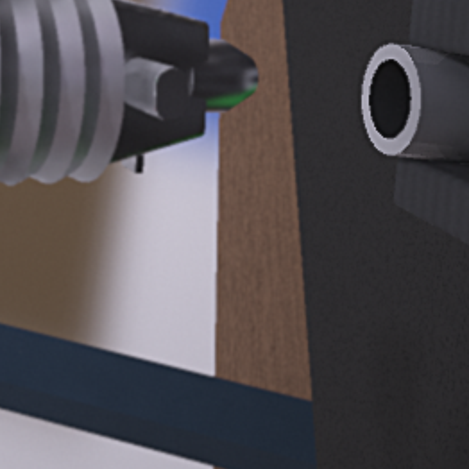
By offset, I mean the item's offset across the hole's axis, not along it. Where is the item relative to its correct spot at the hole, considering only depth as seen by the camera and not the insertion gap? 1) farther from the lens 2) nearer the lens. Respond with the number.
2
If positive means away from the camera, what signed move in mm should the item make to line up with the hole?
+1 mm
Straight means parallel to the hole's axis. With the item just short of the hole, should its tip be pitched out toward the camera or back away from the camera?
Out toward the camera
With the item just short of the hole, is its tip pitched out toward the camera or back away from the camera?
Back away from the camera
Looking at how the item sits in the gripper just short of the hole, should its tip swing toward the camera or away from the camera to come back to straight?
Its tip should swing 17° toward the camera.
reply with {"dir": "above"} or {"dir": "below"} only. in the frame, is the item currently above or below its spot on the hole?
{"dir": "above"}
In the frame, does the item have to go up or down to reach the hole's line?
It has to go down in the frame.
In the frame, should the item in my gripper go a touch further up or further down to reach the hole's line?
down
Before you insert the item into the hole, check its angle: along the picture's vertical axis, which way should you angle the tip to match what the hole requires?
Down
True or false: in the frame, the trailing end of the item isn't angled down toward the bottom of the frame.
False
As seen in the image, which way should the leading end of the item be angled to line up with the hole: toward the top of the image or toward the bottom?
bottom
